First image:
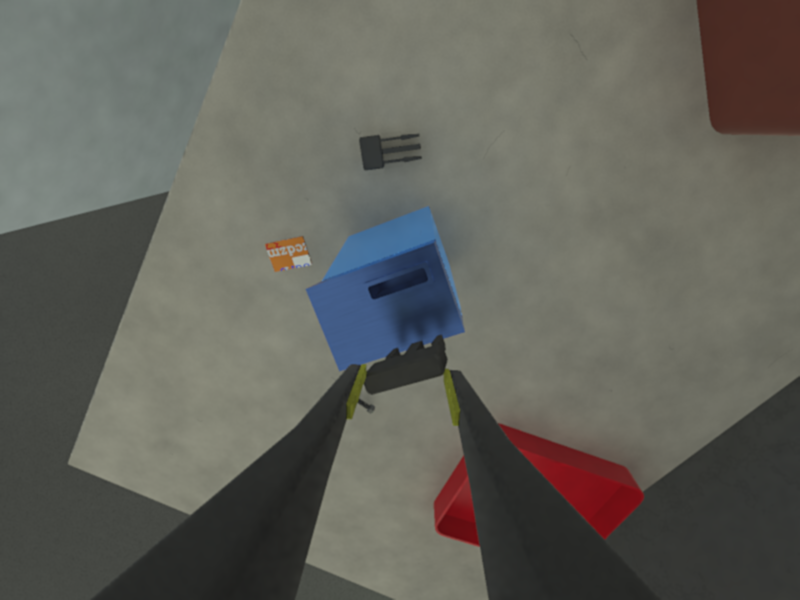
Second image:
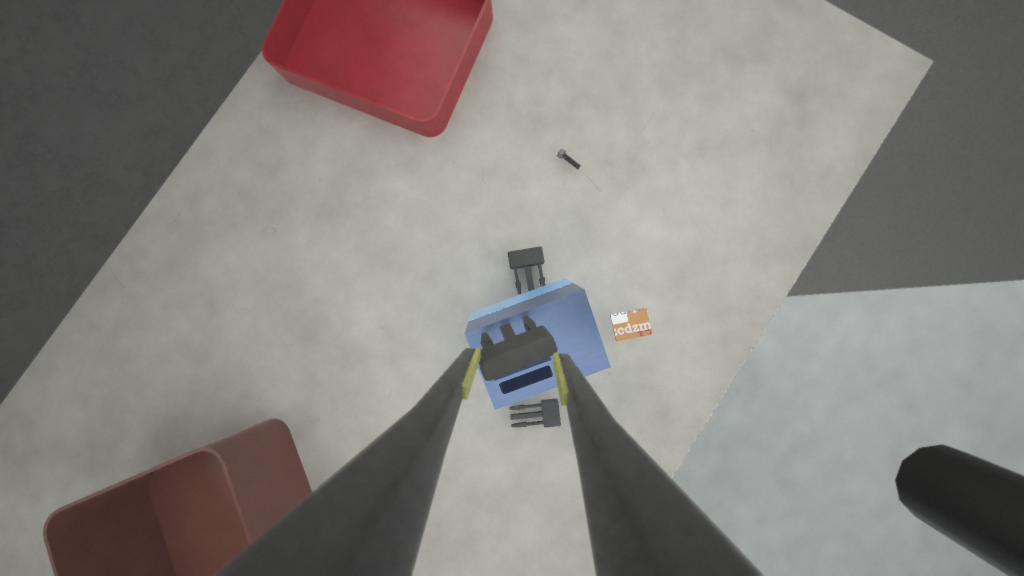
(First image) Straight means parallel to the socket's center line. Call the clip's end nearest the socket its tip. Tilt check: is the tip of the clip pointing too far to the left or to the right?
right
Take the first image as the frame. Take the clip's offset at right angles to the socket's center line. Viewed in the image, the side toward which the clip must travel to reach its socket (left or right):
Left
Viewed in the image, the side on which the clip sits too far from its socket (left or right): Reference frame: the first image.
Right
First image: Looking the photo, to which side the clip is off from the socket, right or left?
Right
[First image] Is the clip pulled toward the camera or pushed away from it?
pushed
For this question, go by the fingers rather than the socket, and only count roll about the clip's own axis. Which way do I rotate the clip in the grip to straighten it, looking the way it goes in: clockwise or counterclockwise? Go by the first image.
clockwise
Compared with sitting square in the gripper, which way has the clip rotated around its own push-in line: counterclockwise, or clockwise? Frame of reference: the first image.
It has rotated counterclockwise, by 23 degrees.
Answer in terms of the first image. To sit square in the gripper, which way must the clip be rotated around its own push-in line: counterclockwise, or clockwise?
It must be rotated clockwise, by 23 degrees.
